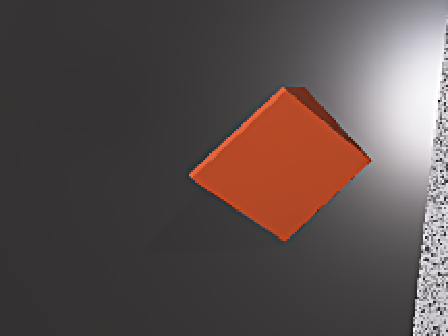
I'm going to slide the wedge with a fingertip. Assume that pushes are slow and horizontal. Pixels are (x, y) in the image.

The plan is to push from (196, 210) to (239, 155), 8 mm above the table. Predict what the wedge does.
It slides, and turns clockwise by about 15° (seen from above).

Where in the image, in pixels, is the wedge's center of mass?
(278, 155)
